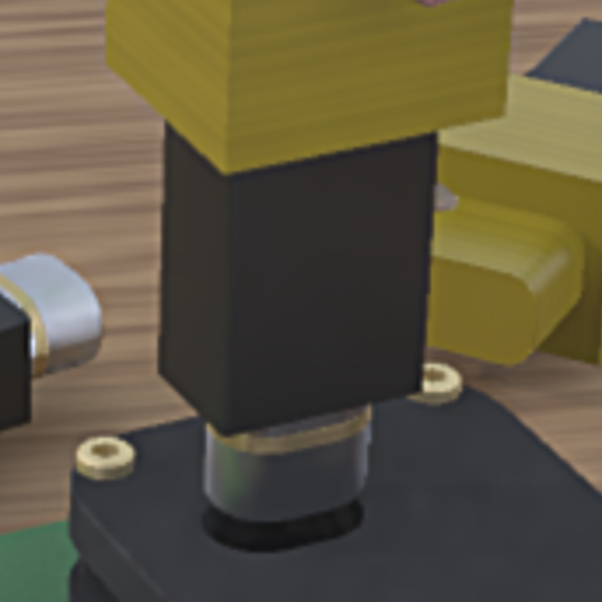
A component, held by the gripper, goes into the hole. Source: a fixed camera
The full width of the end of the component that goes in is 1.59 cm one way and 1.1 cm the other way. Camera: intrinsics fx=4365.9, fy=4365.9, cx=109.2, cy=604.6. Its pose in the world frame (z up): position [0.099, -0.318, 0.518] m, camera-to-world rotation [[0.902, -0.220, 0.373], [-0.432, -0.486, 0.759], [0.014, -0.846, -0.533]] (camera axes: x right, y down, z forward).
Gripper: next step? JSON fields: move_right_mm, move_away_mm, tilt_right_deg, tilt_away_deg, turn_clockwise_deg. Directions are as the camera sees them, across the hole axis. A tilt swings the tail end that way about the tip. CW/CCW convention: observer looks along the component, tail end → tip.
{"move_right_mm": -0.1, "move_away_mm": 0.0, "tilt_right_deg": 0, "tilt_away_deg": 0, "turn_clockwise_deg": 0}

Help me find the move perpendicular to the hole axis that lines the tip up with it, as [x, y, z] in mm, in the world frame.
[-0.1, 0.0, 0.0]

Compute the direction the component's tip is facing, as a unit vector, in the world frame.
[0.00, 0.00, -1.00]

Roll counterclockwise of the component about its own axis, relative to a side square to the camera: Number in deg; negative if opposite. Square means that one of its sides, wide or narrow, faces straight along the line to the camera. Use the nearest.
29
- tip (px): (285, 488)
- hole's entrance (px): (282, 517)
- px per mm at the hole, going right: 10.5
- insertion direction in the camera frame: [-0.01, 0.85, 0.53]
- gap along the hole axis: 0.3 cm
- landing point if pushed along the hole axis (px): (283, 517)
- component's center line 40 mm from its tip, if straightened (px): (301, 107)
